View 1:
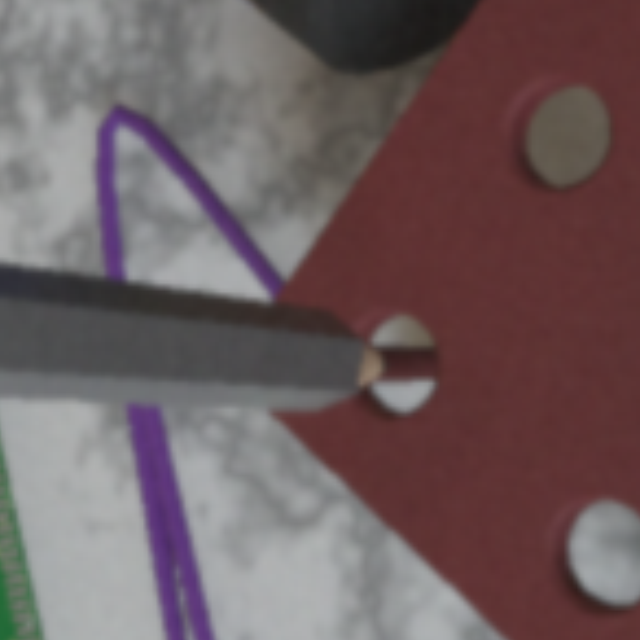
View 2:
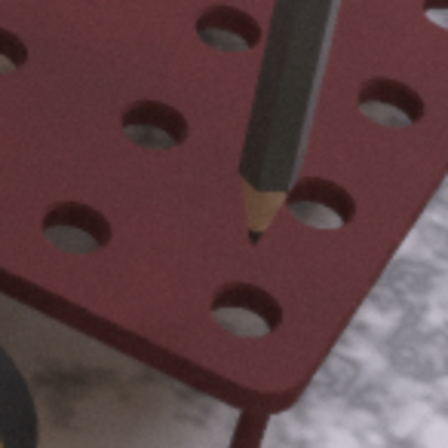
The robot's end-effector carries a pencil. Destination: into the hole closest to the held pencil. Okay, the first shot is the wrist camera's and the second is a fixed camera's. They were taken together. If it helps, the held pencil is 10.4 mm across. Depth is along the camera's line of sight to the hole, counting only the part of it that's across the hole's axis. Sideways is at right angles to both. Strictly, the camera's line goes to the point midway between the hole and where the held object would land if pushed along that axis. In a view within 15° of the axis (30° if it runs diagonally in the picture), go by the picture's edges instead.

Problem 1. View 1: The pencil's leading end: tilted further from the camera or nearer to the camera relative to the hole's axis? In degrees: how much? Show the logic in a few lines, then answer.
Leading end at [383, 365]
50 mm back along its center line: [150, 344]
If it were straight, that would be at [118, 366]
The difference has a component of 31.1 px nearer to the camera
At about 9.58 px/mm, that's 31.1 / 9.58 = 3.2 mm
Its rear end leans asin(3.2 / 50) = 4° that way, so its leading end points further from the camera
=> further, 4 degrees
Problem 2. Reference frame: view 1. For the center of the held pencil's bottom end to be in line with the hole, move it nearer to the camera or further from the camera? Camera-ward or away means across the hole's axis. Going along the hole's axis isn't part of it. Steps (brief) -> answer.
View 1: leading end at [383, 365], hole at [389, 363]
View 2: leading end at [253, 243], hole at [244, 309]
Let g be the gap along the axis, d the offset away from view 1's camera, and s the offset downward in view 1
s ≈ 0.3 mm
In view 1 it looks 0.7 mm out along the axis: 0.45 g + 0.89 d = 0.7
In view 2 it looks 11.2 mm out along the axis: 0.72 g - 0.62 d + 0.32 s = 11.2
Solving: g = 11.2 mm, d = -4.9 mm
=> further
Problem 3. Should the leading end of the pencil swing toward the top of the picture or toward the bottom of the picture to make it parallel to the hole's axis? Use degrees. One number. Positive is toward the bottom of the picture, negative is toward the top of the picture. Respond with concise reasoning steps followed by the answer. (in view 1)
Leading end at [383, 365]
50 mm back along its center line: [150, 344]
If it were straight, that would be at [118, 366]
The difference has a component of 22.3 px toward the top of the picture
At about 11.64 px/mm, that's 22.3 / 11.64 = 1.9 mm
Its rear end leans asin(1.9 / 50) = 2° that way, so its leading end points toward the bottom of the picture
=> -2
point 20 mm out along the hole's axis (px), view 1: [303, 363]
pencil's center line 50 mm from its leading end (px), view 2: [304, 15]
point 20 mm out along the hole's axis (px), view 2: [271, 228]
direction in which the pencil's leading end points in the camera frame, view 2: [-0.03, 0.79, 0.62]
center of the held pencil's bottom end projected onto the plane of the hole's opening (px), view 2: [238, 288]
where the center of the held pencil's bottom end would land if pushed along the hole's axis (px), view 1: [428, 365]
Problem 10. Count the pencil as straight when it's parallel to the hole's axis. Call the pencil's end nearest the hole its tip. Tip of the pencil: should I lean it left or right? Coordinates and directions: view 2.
Left.
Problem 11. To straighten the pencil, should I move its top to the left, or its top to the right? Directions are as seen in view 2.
Top to the right
